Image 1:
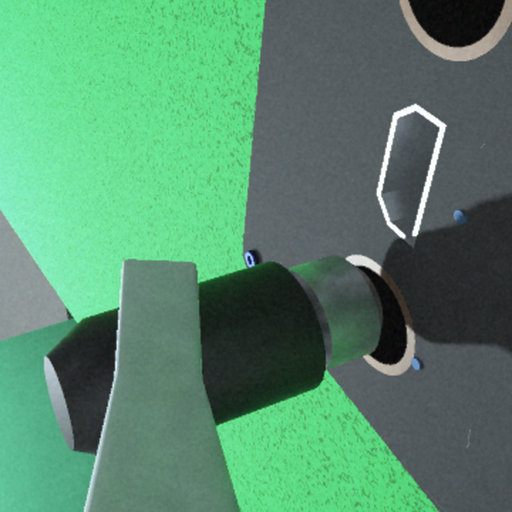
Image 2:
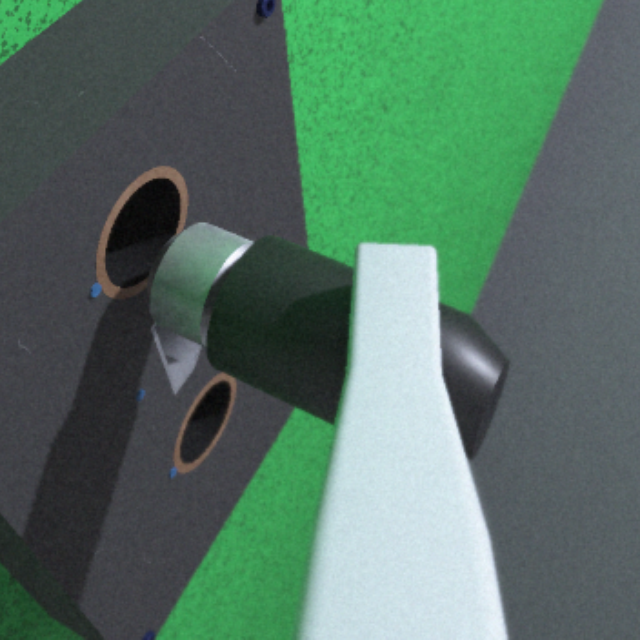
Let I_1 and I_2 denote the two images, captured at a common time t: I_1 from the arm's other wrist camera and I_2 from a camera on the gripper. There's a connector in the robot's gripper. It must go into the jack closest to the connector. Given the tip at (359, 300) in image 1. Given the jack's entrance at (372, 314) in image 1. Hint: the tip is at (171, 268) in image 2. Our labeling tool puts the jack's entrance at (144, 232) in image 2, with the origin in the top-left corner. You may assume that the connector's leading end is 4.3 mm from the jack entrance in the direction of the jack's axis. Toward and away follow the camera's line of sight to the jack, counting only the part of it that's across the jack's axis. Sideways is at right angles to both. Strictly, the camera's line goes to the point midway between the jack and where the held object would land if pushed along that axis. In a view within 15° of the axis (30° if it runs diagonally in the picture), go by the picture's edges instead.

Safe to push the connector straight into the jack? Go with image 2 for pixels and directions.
Not yet. Move the connector 3 mm toward the top of the picture and 5 mm to the near side. Then push it straight in.
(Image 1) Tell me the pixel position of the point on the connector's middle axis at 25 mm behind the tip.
(226, 345)
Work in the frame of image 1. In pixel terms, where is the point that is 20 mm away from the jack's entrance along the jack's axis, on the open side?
(272, 349)
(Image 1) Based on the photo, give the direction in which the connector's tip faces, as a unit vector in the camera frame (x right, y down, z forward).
[0.92, -0.23, 0.31]
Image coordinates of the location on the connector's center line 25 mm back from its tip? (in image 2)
(312, 330)
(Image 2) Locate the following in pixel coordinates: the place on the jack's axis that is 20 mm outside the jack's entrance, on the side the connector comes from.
(256, 280)
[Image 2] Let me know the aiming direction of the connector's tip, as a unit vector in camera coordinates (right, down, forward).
[-0.89, -0.31, 0.33]
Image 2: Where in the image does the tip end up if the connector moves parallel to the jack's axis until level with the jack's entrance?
(149, 258)
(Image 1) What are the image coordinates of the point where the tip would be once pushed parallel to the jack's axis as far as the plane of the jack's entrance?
(380, 293)
